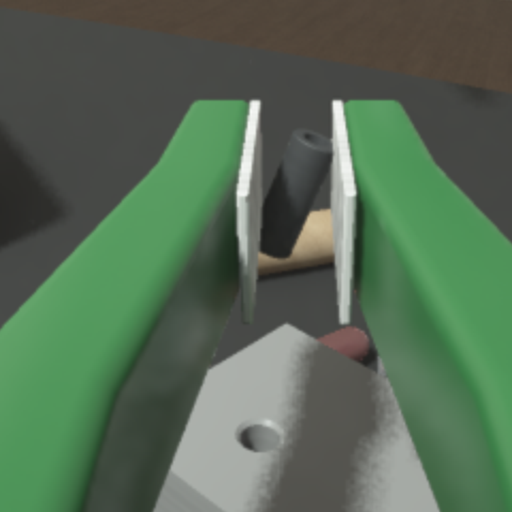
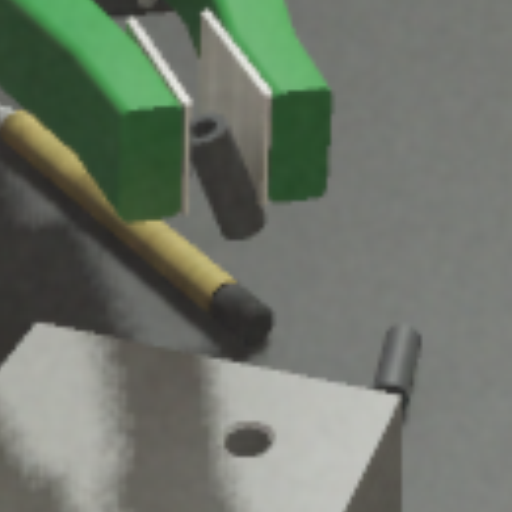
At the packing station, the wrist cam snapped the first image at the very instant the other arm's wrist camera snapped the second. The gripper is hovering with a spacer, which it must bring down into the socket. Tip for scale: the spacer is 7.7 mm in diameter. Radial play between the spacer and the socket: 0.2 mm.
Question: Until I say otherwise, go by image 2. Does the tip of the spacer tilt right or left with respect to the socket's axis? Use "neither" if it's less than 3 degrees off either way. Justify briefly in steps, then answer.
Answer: Tip at x=243, y=224
20 mm back along its center line: x=204, y=130
If it were straight, that would be at x=237, y=115
The difference has a component of 33.9 px left
At about 6.45 px/mm, that's 33.9 / 6.45 = 5.3 mm
Its upper end leans asin(5.3 / 20) = 15° that way, so its tip points right
So: right
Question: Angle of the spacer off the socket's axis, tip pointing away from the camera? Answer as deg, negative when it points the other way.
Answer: 7
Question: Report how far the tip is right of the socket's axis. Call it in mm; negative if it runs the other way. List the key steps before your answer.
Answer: Tip at x=243, y=224, socket at x=247, y=438
Gap along the axis ≈ 43.6 mm
Pushed straight in, it lands at x=255, y=439
Its miss has a component of 7.8 px right
Scale that way ≈ 5.84 px/mm
Offset = 7.8 / 5.84 = 1.3 mm
So: 1.3
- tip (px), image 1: x=270, y=245
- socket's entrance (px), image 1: x=260, y=435
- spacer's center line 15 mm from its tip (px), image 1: x=303, y=169
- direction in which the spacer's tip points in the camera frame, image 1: [-0.37, 0.88, 0.28]
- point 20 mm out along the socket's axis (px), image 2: x=241, y=343
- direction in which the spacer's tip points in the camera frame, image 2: [0.32, 0.77, 0.55]
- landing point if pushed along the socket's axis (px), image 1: x=254, y=432
